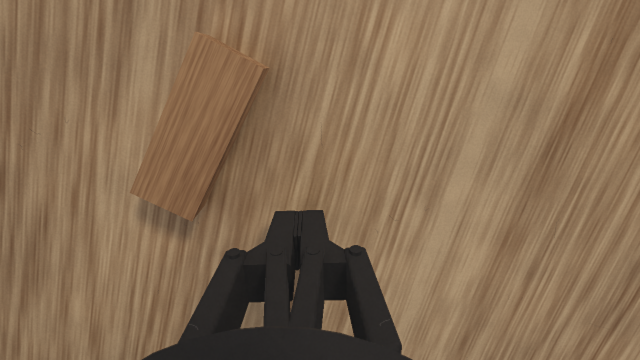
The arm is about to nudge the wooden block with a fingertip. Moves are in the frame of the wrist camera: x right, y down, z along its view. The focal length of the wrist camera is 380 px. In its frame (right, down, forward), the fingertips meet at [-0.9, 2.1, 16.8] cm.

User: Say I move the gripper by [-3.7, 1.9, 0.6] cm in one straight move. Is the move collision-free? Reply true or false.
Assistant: true
